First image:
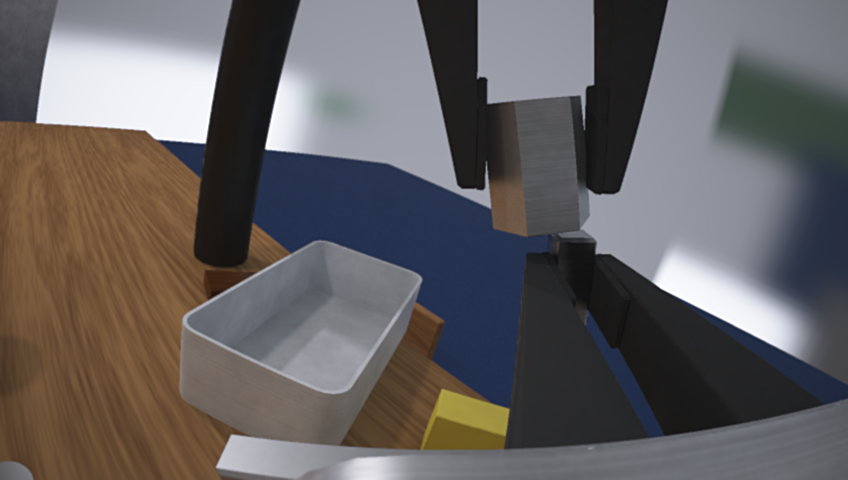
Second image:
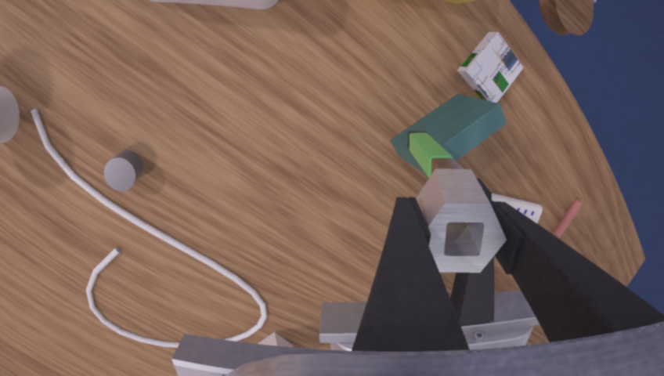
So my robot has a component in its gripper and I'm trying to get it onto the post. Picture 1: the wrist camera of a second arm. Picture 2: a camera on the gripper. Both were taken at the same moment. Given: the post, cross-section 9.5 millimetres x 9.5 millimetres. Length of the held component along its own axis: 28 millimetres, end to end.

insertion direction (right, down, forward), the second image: [0.03, -0.34, 0.94]
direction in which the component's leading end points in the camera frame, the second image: [0.18, -0.35, 0.92]
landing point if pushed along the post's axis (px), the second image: (449,196)

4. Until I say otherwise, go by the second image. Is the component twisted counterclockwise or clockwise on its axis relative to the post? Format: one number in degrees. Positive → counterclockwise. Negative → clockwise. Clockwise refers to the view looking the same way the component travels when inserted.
0

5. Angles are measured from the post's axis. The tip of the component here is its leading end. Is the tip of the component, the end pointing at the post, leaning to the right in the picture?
Yes

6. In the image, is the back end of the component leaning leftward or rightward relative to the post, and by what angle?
Leftward, 9°
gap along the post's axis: 1.8 mm
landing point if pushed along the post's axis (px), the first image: (542,230)
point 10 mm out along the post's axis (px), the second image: (478,212)
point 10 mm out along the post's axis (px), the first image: (576,190)
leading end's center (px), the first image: (542,223)
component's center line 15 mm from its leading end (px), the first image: (537,158)
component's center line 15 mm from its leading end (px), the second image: (457,217)
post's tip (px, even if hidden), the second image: (468,200)

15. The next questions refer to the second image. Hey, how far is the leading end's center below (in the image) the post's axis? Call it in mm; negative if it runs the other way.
-1.5

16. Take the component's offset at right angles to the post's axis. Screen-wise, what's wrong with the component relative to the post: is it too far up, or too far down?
It's too far up on the screen.
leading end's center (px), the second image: (451,198)
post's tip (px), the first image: (572,233)

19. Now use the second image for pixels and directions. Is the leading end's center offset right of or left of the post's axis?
left

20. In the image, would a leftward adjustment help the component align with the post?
No

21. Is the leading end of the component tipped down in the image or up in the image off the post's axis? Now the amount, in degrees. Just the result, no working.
1° up

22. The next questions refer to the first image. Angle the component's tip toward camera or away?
toward
